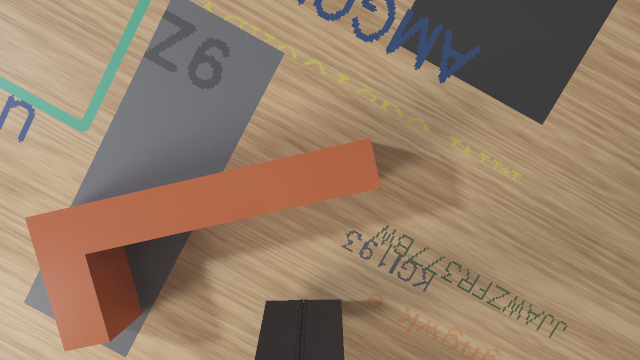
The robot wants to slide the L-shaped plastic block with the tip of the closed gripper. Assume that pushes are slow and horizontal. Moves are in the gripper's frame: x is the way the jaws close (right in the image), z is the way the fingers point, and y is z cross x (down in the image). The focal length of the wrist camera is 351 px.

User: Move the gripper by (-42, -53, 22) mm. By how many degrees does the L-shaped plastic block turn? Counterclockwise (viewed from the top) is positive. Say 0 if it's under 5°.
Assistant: 35
